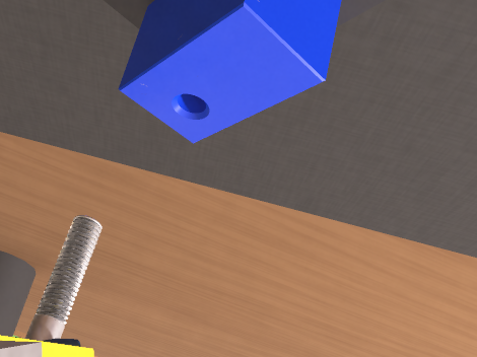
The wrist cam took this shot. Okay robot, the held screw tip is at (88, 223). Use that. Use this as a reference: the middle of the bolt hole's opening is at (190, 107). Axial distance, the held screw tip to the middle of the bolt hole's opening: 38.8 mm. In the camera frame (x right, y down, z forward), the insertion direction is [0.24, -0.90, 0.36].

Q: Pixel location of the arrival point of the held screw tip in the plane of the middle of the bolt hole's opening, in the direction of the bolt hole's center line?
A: (140, 70)
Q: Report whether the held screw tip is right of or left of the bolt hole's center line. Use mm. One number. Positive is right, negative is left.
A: -13.3
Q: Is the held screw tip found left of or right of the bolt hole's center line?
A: Left
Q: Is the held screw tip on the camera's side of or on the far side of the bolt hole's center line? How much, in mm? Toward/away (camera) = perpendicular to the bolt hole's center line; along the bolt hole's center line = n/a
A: 6.3 mm to the camera's side
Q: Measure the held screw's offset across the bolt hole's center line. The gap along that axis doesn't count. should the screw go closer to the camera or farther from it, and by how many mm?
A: farther from the camera, 6.3 mm
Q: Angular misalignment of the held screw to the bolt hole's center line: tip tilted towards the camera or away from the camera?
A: Away
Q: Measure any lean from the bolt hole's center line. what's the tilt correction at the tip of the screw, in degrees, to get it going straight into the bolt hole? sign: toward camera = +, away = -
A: +4.8°
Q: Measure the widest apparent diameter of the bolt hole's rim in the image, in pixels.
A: 30
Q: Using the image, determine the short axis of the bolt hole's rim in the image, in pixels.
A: 18
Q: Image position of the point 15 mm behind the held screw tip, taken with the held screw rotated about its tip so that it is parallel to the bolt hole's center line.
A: (64, 292)
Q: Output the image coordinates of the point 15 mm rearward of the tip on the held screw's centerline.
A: (62, 289)
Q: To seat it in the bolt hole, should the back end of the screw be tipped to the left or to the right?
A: right
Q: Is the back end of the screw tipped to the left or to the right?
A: left
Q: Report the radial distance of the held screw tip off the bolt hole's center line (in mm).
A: 14.7
